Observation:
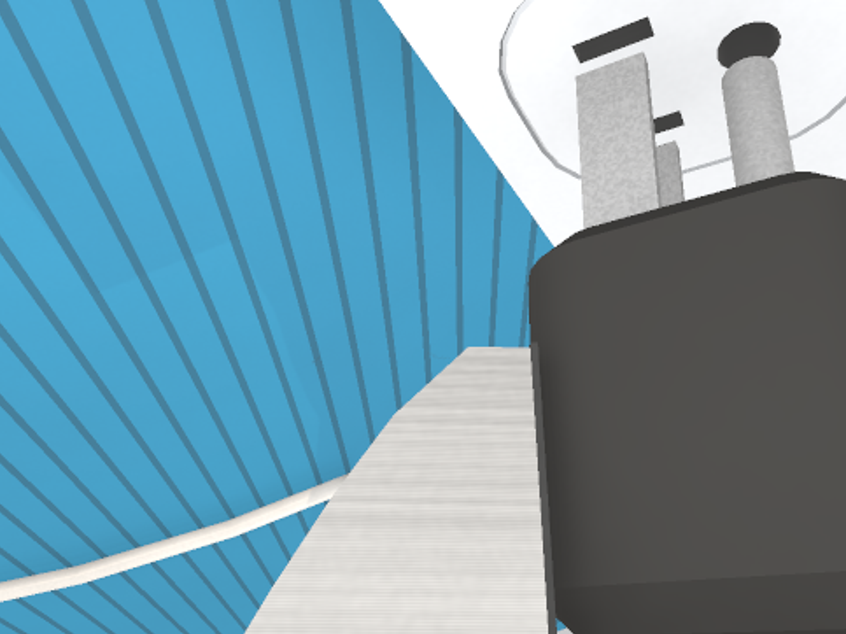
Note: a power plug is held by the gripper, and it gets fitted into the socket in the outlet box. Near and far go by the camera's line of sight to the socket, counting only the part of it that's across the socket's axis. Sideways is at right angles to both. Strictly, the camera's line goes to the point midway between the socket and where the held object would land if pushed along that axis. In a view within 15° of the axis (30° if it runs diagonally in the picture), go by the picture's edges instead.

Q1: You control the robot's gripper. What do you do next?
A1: It's lined up and straight, so push it straight in.
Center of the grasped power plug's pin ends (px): (683, 94)
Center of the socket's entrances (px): (684, 69)
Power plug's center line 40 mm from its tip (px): (731, 504)
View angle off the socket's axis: 46°
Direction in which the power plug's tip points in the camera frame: [0.01, -0.94, 0.35]
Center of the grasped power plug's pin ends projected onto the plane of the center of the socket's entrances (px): (680, 71)
